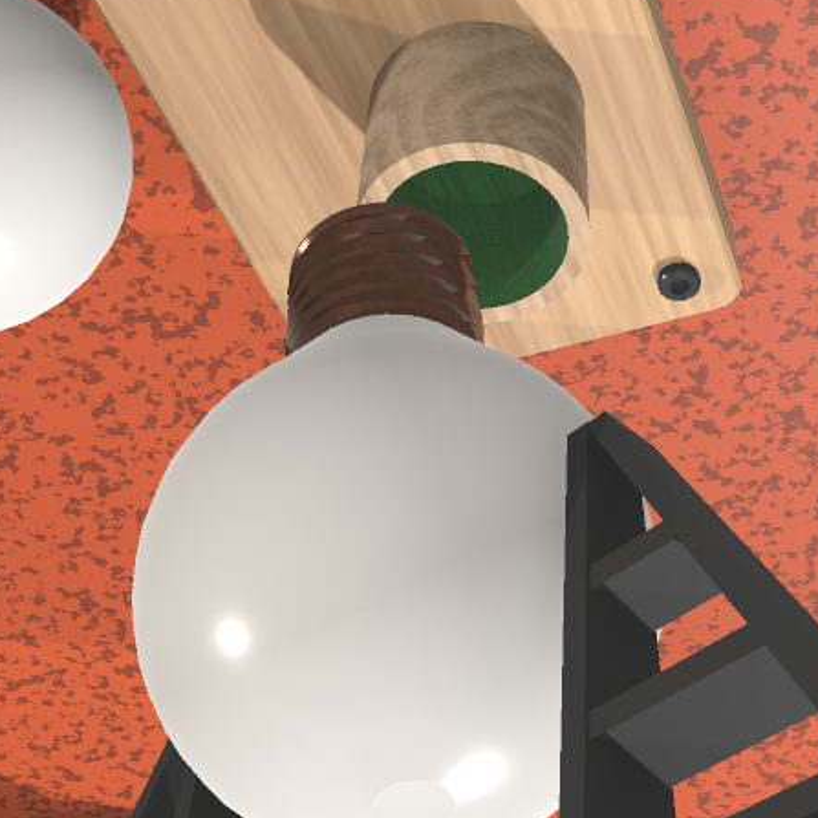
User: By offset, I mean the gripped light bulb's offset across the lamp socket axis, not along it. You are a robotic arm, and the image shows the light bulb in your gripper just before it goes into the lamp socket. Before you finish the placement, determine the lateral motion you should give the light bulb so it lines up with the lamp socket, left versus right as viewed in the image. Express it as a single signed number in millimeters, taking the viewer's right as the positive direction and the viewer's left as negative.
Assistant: +7 mm
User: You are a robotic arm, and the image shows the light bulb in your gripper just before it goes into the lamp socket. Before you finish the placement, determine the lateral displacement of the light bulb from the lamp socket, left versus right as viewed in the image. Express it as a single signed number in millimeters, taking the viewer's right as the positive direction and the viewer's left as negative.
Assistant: -7 mm
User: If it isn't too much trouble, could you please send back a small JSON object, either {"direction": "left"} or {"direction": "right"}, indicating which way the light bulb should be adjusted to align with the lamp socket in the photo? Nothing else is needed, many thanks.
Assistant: {"direction": "right"}
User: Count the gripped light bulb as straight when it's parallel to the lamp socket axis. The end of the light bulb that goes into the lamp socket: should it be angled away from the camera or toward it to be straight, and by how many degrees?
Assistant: Toward the camera, 6°
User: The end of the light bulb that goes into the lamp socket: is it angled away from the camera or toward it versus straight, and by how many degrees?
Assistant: Away from the camera, 6°
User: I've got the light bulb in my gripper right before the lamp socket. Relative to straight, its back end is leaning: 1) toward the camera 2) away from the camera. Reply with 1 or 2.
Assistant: 1
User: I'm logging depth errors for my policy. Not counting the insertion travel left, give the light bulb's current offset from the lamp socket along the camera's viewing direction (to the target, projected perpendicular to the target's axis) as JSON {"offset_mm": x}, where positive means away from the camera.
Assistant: {"offset_mm": -5}
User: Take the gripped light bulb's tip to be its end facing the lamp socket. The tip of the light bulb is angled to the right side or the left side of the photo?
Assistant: It is angled to the left side.
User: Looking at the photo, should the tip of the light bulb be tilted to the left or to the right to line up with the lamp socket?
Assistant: To the right.
